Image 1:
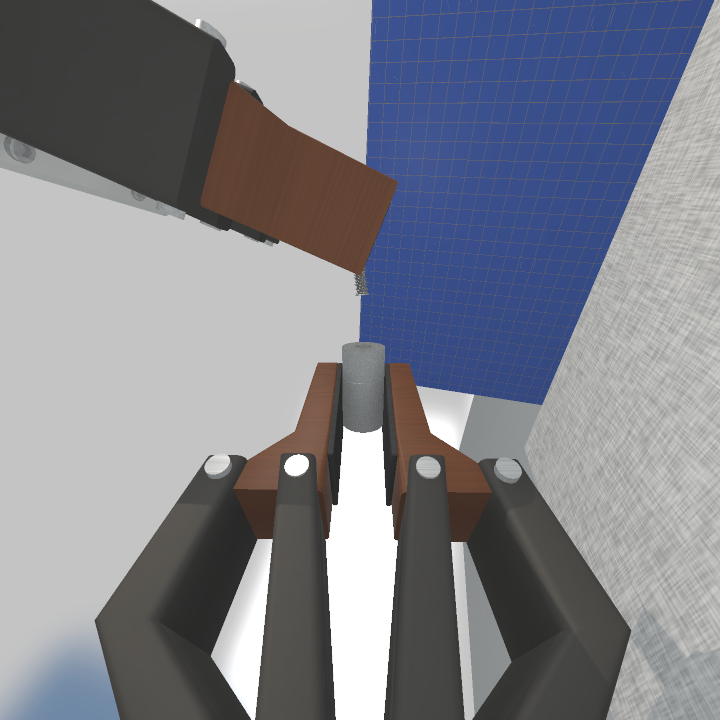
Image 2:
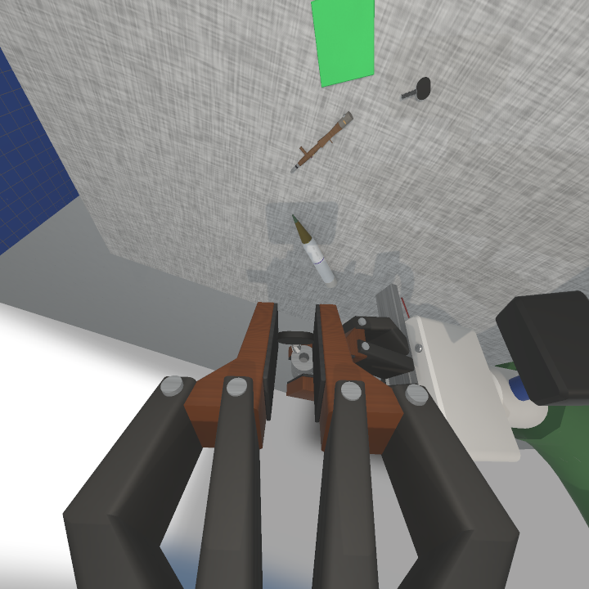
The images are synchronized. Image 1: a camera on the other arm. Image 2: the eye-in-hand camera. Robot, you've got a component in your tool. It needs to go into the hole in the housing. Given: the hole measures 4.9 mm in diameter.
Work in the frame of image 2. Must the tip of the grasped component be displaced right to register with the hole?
yes
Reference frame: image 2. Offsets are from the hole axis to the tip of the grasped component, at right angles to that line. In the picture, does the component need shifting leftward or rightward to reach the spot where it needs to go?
It needs shifting rightward.
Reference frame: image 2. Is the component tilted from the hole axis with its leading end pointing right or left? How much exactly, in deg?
1° right
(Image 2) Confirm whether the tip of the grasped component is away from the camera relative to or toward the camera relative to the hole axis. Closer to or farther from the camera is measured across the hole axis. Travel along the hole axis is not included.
toward
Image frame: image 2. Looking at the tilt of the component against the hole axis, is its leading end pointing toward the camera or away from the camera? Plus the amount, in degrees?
6° away
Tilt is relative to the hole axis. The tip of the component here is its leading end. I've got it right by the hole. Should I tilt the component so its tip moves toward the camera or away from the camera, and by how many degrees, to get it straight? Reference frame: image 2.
Tip toward the camera, 6°
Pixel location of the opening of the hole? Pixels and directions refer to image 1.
(363, 346)
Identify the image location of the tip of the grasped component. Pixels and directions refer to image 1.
(362, 295)
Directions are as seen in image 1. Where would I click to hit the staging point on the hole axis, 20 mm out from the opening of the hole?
(364, 273)
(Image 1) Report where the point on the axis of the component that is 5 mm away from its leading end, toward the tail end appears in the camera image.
(360, 276)
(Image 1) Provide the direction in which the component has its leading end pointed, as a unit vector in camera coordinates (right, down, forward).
[0.10, 0.97, 0.24]
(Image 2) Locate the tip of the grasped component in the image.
(296, 348)
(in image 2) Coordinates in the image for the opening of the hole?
(304, 357)
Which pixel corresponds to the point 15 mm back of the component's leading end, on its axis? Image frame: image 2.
(295, 339)
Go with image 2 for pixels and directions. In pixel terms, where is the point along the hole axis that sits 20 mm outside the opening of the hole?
(306, 342)
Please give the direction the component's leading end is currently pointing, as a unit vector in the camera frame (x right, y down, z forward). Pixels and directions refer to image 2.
[0.02, 0.43, 0.90]
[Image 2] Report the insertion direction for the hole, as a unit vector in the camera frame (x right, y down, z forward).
[-0.01, 0.52, 0.85]
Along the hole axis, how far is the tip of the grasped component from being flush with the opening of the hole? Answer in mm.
14.0 mm
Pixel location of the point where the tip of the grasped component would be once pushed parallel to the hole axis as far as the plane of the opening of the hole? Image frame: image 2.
(296, 358)
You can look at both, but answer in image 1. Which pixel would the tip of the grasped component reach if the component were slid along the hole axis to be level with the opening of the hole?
(361, 343)
